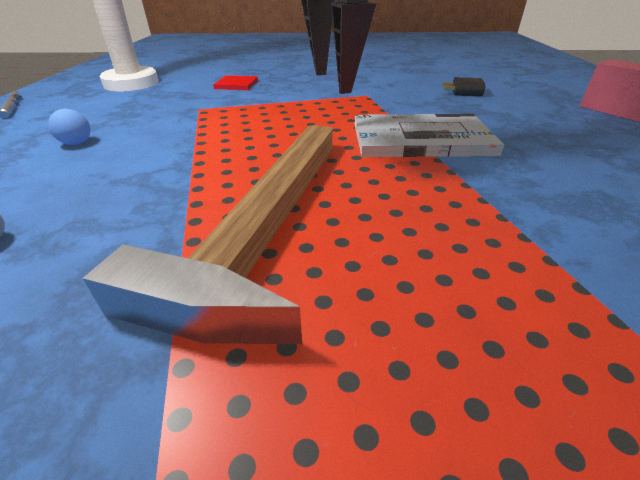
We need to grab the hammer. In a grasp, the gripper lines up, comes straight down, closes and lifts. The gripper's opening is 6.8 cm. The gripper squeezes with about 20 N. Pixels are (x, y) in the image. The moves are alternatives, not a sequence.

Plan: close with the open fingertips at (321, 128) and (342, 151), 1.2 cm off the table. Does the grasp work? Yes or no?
No

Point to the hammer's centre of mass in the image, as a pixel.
(198, 278)

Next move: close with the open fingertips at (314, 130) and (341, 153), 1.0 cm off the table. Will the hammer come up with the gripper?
No
